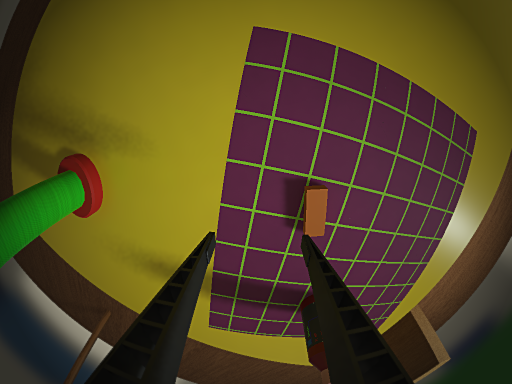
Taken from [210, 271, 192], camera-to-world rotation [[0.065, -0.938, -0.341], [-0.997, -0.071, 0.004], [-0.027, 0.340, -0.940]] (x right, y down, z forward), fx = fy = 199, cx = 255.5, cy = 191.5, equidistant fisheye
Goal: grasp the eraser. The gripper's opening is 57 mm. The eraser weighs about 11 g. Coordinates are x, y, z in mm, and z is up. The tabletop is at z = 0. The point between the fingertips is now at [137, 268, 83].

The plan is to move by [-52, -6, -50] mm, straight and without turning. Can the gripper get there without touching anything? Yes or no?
Yes

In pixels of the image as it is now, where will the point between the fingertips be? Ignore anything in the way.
[261, 256]

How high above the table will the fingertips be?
33 mm

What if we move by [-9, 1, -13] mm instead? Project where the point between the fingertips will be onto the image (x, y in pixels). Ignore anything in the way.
[257, 240]

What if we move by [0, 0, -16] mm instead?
[258, 227]
